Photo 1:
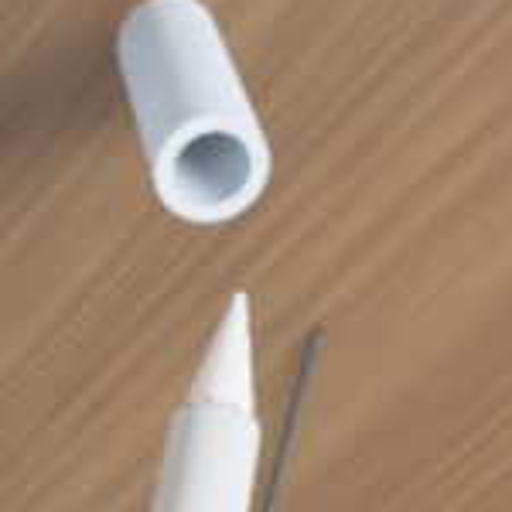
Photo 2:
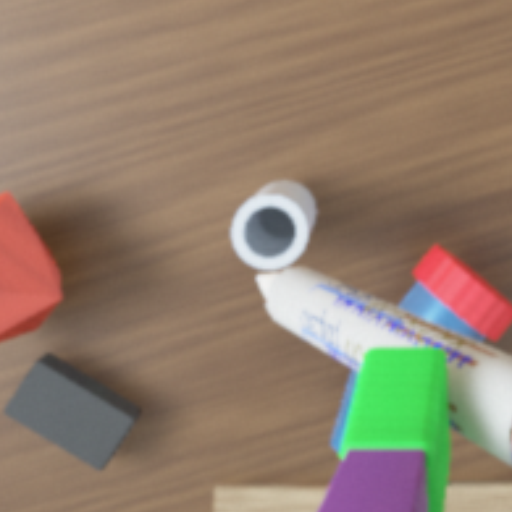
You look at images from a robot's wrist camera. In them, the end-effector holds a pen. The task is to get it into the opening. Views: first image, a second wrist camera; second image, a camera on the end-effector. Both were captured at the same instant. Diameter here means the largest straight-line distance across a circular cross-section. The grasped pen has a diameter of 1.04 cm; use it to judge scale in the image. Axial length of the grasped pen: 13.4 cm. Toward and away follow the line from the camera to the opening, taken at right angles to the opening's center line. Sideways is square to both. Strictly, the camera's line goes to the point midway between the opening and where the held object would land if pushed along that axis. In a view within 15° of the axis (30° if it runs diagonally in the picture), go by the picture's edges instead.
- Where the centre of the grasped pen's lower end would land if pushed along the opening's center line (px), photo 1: (189,152)
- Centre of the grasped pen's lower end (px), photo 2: (260,277)
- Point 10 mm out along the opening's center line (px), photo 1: (223,199)
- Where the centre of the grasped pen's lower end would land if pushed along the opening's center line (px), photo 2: (276,250)
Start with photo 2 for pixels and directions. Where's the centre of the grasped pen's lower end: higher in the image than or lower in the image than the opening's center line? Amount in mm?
Lower, 4 mm
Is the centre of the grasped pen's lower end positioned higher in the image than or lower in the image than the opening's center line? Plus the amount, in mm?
Lower, 4 mm
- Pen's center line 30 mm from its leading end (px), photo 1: (207,464)
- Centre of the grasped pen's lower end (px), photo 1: (239,296)
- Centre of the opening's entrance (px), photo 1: (211,168)
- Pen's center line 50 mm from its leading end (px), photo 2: (341,320)
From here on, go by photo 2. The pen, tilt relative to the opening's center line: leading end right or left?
Left
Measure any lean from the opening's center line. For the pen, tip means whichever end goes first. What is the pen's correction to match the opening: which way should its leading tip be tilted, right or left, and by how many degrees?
Right, 19.3 degrees
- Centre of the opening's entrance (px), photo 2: (269,232)
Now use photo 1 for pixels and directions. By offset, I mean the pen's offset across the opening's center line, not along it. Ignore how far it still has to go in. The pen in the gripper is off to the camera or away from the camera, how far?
To the camera, 4 mm.
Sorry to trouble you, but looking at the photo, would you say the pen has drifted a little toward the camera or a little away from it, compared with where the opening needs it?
toward
